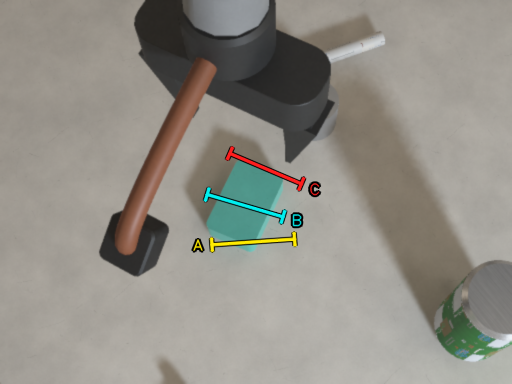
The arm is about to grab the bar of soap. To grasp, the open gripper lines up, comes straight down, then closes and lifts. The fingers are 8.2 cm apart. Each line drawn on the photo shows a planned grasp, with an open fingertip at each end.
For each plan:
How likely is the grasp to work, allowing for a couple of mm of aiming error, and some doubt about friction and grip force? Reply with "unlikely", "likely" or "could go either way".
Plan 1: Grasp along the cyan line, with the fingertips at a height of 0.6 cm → likely
